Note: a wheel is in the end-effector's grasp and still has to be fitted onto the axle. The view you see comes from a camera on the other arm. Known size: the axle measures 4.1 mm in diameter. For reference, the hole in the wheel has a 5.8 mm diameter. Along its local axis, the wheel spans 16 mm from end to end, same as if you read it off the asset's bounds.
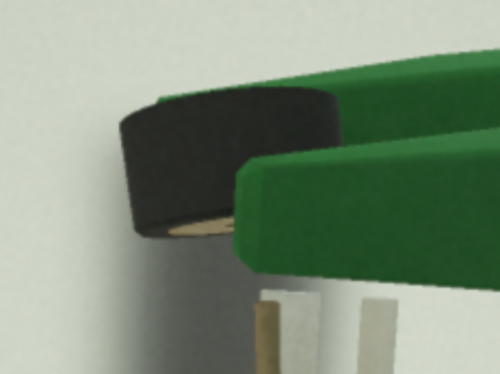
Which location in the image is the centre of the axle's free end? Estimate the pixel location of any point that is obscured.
(267, 303)
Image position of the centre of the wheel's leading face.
(243, 223)
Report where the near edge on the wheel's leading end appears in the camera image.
(238, 212)
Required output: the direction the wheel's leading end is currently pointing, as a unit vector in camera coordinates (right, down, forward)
[0.12, 0.99, 0.12]
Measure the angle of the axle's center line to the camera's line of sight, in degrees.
77°
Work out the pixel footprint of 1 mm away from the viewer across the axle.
1.4
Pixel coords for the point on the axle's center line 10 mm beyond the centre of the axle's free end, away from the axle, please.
(265, 241)
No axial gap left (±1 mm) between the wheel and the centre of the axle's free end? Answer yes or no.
No
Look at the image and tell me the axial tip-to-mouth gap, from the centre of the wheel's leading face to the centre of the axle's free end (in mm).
14 mm
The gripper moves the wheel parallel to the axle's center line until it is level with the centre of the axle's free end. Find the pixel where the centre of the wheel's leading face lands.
(246, 312)
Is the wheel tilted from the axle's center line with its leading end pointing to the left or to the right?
Right
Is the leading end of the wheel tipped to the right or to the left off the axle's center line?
Right
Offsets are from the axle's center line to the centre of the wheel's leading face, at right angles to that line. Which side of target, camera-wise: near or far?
Near.
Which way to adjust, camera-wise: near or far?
Far.
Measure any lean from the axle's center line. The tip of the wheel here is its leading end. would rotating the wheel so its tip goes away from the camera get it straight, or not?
yes
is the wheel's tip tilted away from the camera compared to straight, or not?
no
